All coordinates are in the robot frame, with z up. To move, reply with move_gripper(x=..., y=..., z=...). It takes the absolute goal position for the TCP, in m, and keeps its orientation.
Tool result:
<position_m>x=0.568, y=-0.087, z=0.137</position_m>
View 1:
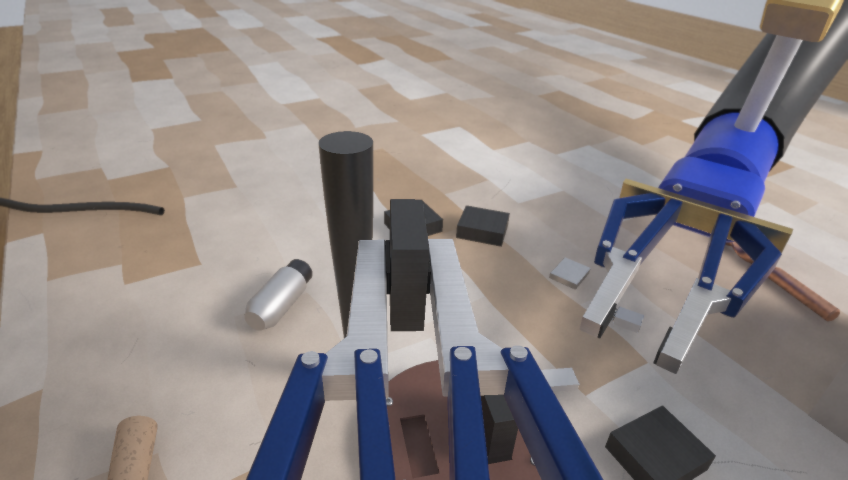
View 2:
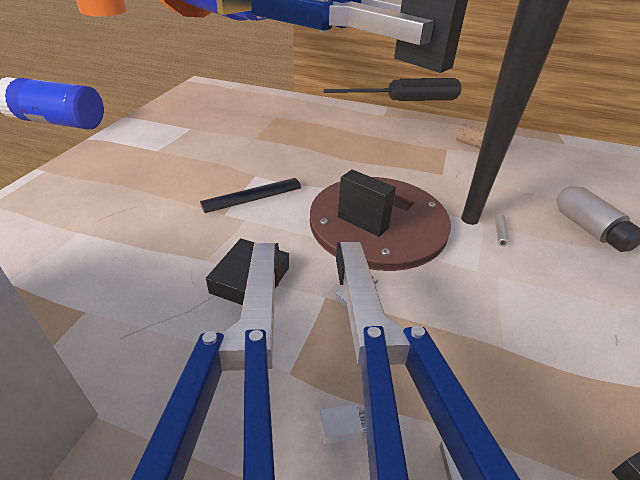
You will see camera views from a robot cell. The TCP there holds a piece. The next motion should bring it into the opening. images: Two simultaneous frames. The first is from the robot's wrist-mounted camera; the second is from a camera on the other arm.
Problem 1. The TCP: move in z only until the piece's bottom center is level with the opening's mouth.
move_gripper(x=0.568, y=-0.087, z=0.050)
